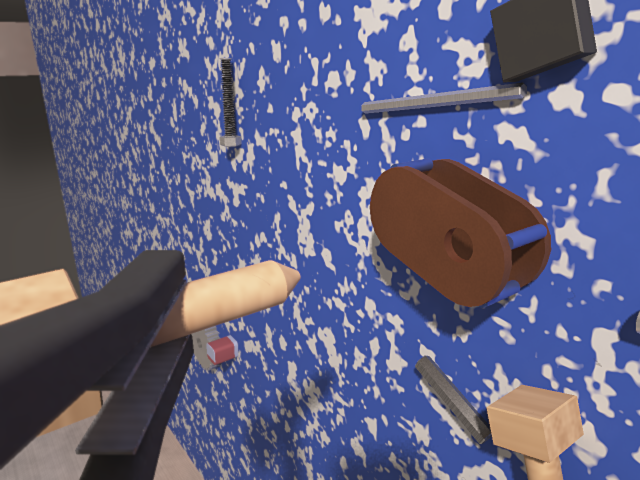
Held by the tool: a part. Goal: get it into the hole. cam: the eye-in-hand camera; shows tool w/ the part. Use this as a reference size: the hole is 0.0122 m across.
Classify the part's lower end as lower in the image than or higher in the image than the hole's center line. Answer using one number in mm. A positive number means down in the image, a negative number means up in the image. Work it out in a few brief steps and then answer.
Tip at (297, 275), hole at (458, 245)
Gap along the axis ≈ 64.0 mm
Pushed straight in, it lands at (453, 228)
Its miss has a component of 17.2 px up in the image
Scale that way ≈ 2.95 px/mm
Offset = 17.2 / 2.95 = 5.8 mm
=> -5.8
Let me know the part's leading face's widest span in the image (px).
11
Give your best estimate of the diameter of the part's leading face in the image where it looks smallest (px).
5
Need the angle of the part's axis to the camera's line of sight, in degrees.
60
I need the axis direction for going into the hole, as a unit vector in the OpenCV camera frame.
[0.80, -0.21, 0.56]
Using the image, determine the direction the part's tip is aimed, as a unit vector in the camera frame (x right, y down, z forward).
[0.80, -0.21, 0.56]
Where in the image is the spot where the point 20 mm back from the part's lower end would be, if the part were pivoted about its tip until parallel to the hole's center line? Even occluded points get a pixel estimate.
(230, 295)
